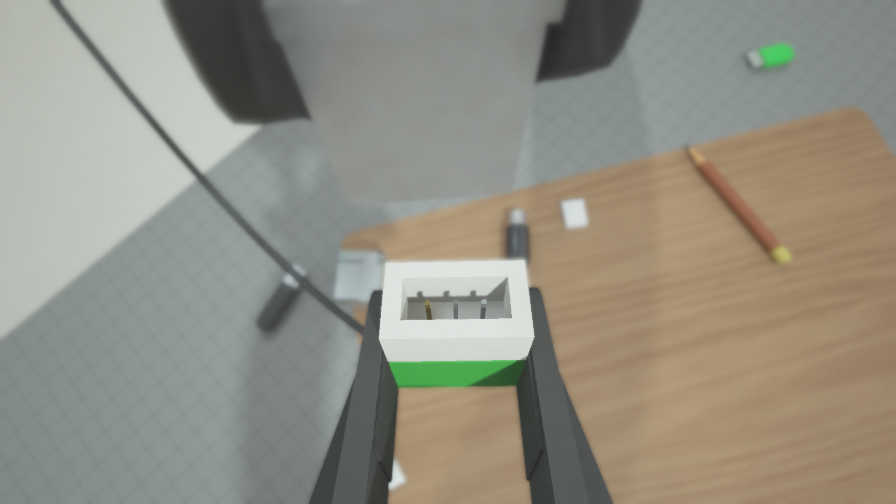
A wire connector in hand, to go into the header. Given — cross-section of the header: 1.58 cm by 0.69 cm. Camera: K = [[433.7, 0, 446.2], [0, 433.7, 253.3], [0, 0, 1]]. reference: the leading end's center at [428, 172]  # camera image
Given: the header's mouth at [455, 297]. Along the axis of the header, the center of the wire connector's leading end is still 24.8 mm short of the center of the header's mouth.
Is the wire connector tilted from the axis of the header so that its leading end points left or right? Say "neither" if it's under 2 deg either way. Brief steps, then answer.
Leading end at [428, 172]
10 mm back along its center line: [420, 95]
If it were straight, that would be at [420, 84]
The difference has a component of 0.3 px right
At about 12.63 px/mm, that's 0.3 / 12.63 = 0.0 mm
Its back end leans asin(0.0 / 10) = 0° that way
Answer: neither

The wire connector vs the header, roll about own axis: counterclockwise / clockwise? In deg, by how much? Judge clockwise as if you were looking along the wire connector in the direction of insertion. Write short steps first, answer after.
Across its leading end, its midline runs from [349, 178] to [506, 166]
Matched to the header, that would run from [349, 174] to [506, 171]
So it's rolled about 4° counterclockwise
Answer: Counterclockwise, 4 deg

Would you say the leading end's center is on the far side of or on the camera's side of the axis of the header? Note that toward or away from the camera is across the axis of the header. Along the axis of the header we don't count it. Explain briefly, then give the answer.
Leading end at [428, 172], header at [455, 297]
Gap along the axis ≈ 24.8 mm
Pushed straight in, it lands at [438, 291]
Its miss has a component of 6.6 px away from the camera
Scale that way ≈ 6.07 px/mm
Offset = 6.6 / 6.07 = 1.1 mm
Answer: Far side

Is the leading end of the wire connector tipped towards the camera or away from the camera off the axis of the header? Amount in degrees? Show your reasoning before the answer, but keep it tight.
If it were straight, the wire connector would be seen about 44° from end-on
It's seen about 37° from end-on
Its back end leans 44 - 37 = 7° towards the camera, so its leading end points away from the camera
Answer: Away, 7 deg

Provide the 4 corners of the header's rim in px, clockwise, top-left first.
[402, 278], [508, 276], [512, 318], [400, 320]

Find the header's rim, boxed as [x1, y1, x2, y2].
[400, 276, 512, 320]
